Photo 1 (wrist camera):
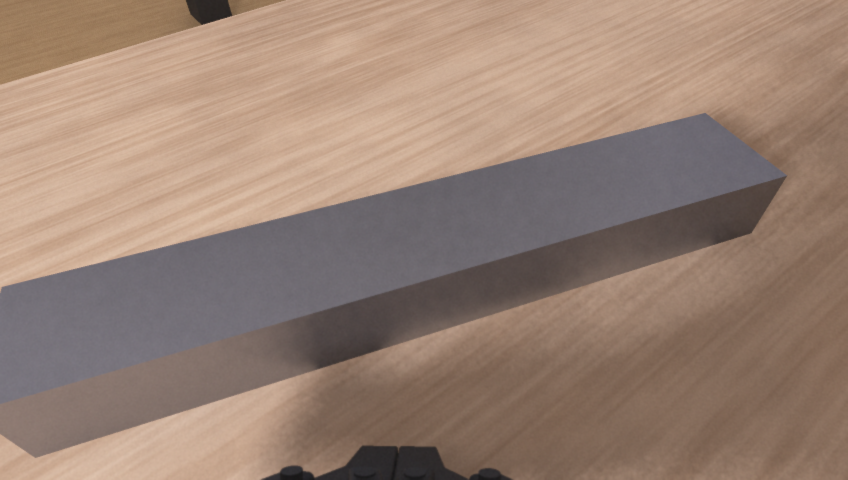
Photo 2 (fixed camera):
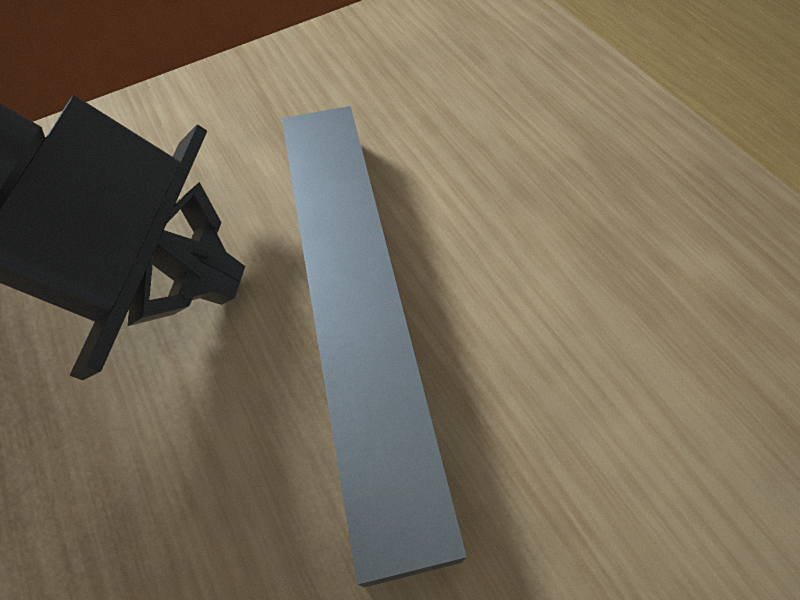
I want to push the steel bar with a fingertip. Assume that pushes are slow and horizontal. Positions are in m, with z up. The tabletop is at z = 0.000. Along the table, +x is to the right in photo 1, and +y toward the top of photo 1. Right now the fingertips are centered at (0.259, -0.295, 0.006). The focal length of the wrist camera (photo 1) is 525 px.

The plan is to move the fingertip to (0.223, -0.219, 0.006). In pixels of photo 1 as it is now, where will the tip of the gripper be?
(302, 246)

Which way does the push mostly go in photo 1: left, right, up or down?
up

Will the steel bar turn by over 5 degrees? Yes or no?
Yes

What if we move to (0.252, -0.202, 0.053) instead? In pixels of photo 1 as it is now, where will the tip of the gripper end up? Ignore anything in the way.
(377, 98)

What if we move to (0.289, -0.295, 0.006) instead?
(524, 473)

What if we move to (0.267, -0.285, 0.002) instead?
(431, 437)

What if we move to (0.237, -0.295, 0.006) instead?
(309, 472)
